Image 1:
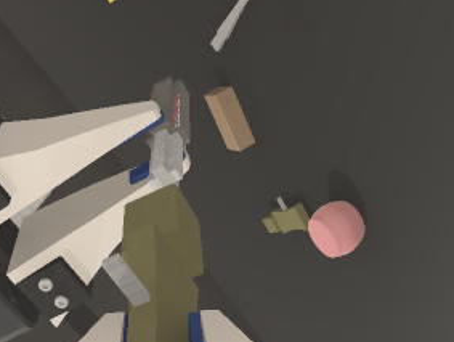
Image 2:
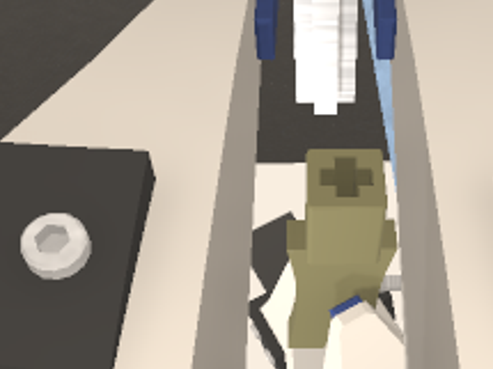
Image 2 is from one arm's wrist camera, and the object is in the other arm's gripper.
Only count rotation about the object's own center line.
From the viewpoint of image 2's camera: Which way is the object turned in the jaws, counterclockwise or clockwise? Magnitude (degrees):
clockwise, 27°
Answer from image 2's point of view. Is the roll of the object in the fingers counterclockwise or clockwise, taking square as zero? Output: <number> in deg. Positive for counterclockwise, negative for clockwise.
-27
